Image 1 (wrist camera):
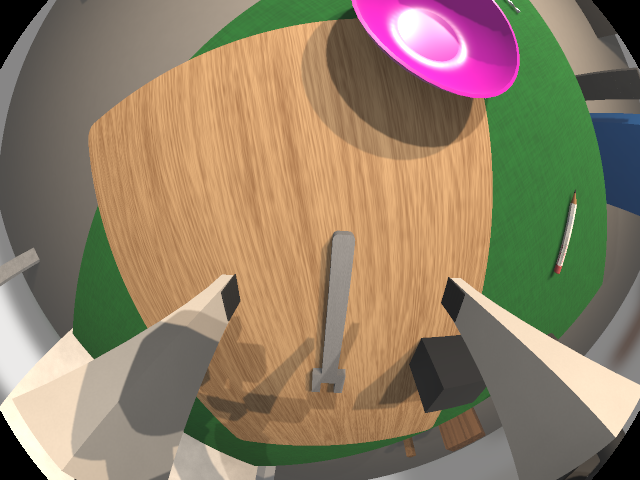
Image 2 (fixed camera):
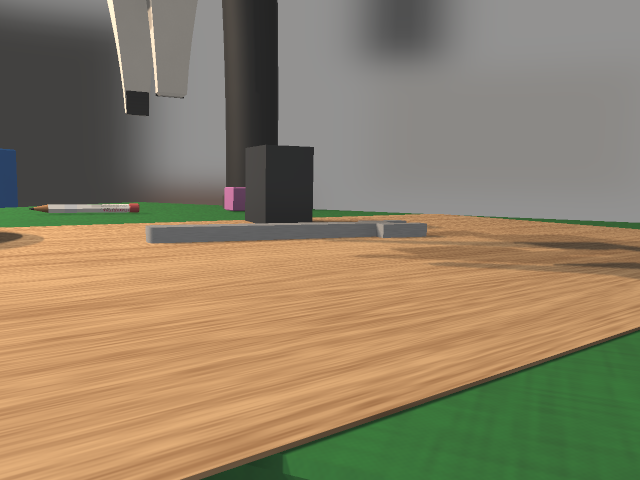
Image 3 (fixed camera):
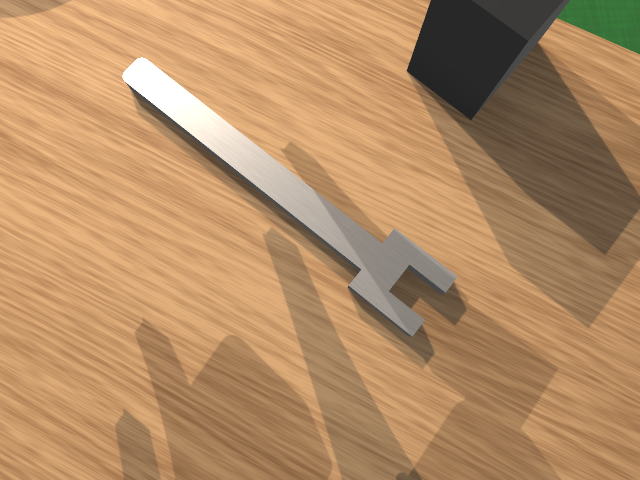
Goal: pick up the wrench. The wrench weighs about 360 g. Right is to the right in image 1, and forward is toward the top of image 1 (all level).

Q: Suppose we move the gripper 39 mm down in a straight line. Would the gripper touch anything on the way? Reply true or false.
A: false
